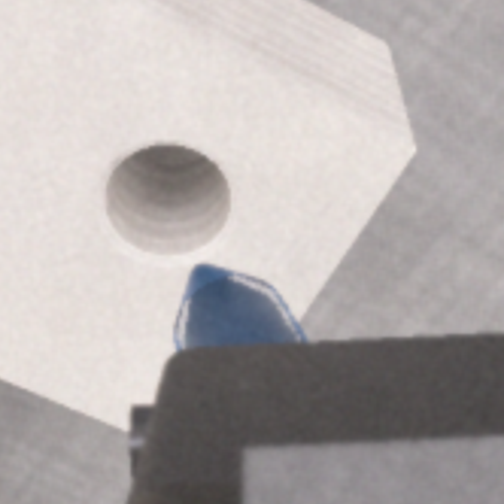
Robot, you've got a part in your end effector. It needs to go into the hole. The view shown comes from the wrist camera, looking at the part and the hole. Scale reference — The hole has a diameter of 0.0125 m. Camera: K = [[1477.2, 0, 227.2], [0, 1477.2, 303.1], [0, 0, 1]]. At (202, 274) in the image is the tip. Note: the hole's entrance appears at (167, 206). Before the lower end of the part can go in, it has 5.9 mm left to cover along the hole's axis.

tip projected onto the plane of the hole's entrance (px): (202, 243)
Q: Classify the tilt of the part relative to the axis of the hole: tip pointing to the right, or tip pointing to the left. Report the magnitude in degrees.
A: 15° left
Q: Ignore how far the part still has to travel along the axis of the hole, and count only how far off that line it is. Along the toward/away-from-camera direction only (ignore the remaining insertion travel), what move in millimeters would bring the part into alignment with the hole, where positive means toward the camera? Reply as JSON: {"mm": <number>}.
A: {"mm": 4.2}
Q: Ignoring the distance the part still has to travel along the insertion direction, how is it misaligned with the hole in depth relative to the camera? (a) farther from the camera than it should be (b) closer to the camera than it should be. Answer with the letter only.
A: a
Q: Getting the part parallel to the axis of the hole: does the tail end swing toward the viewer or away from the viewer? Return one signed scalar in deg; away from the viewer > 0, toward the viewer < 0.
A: +2
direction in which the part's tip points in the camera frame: [-0.28, -0.50, 0.82]
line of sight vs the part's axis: 34°
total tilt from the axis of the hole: 15°
